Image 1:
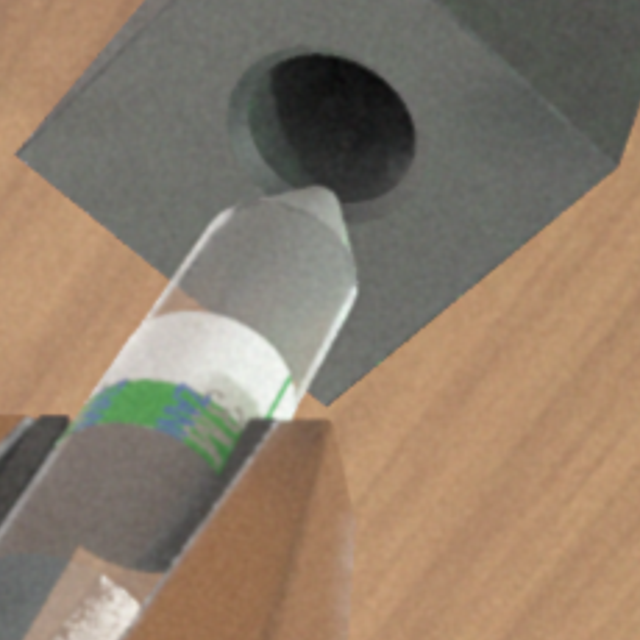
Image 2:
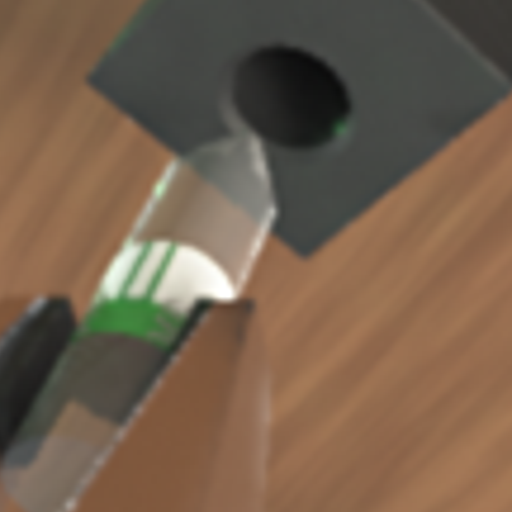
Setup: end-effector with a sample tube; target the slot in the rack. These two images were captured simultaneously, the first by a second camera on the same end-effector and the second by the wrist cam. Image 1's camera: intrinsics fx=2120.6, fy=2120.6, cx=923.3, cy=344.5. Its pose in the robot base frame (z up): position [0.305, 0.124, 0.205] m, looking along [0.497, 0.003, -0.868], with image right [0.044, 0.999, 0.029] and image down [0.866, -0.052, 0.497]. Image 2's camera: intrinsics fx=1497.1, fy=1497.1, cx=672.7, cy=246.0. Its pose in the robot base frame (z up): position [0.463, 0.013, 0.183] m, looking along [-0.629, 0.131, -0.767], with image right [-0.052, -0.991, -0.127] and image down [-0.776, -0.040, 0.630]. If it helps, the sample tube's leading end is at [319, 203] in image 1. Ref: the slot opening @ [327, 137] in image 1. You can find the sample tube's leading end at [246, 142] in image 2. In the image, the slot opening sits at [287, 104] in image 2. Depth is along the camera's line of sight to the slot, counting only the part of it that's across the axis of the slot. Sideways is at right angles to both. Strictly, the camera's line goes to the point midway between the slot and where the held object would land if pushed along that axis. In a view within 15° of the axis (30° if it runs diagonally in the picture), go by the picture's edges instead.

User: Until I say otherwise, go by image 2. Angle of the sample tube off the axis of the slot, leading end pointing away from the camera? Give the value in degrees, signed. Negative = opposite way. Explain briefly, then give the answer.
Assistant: If it were straight, the sample tube would be seen about 36° from end-on
It's seen about 38° from end-on
Its back end leans 38 - 36 = 2° further from the camera, so its leading end points nearer to the camera
Answer: -2

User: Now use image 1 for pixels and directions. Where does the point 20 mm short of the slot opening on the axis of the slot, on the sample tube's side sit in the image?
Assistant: [248, 270]

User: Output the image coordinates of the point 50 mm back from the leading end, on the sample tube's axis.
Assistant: [58, 628]

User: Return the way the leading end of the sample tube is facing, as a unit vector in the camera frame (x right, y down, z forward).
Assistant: [0.05, -0.53, 0.85]

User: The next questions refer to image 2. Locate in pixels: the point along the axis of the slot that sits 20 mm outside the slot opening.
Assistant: [236, 203]

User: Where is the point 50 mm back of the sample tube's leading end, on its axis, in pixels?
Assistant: [74, 482]

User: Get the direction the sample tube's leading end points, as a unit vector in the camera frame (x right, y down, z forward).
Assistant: [0.05, -0.60, 0.80]

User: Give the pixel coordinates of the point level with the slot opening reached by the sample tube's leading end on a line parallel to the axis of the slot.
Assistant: [269, 99]

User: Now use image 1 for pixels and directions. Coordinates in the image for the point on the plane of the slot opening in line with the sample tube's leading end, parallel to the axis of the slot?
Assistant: [353, 144]

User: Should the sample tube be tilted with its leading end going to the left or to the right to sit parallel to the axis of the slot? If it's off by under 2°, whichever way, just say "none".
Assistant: none

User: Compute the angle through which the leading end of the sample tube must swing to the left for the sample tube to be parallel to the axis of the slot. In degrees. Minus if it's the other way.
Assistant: +1

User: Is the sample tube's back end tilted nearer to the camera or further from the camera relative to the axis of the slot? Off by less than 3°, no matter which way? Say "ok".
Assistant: ok

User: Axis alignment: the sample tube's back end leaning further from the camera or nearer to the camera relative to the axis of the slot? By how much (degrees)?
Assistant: nearer, 1°
